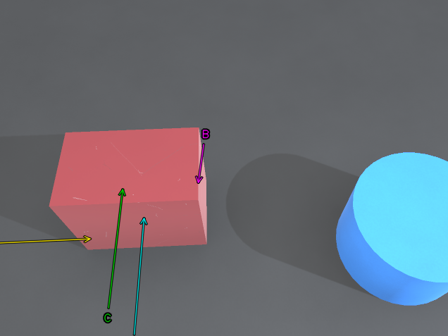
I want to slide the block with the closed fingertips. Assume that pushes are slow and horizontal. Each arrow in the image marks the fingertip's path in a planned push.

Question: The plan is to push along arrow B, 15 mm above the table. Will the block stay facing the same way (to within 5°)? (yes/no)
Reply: no
